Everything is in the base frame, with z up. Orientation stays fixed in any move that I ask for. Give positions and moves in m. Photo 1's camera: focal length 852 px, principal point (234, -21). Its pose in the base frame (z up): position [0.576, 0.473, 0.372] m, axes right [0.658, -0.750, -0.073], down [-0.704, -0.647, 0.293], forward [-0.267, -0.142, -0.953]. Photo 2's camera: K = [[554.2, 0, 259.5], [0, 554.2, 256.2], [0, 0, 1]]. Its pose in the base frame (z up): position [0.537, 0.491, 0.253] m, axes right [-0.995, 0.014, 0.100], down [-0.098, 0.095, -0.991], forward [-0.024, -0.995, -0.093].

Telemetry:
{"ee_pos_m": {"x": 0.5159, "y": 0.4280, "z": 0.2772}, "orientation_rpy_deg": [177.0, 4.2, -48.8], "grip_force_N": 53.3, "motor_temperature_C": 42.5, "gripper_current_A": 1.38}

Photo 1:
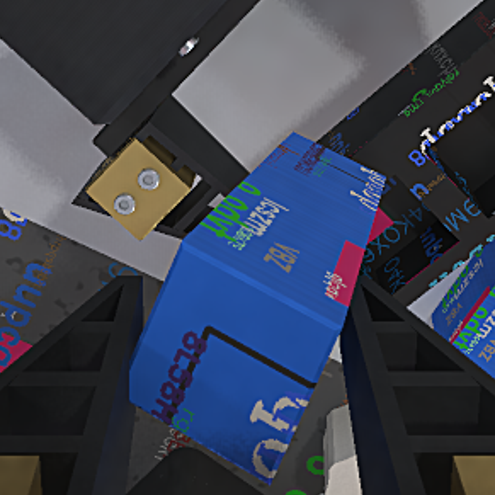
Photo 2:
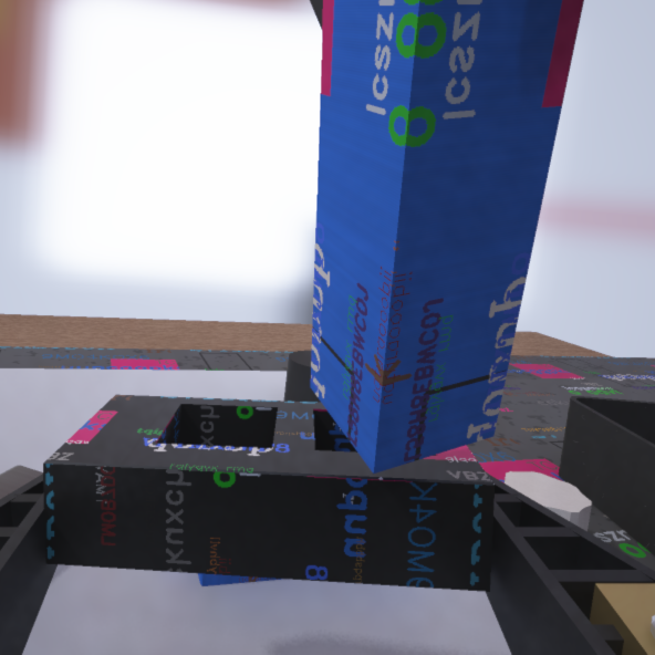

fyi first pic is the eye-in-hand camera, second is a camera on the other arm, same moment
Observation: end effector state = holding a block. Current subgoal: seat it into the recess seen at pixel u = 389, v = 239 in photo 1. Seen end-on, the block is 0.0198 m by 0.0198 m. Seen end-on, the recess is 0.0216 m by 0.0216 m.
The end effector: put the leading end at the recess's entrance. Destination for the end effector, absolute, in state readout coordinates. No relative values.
{"x": 0.5138, "y": 0.4052, "z": 0.2651}

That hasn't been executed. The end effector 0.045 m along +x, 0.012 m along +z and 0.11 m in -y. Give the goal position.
{"x": 0.5609, "y": 0.3180, "z": 0.2892}
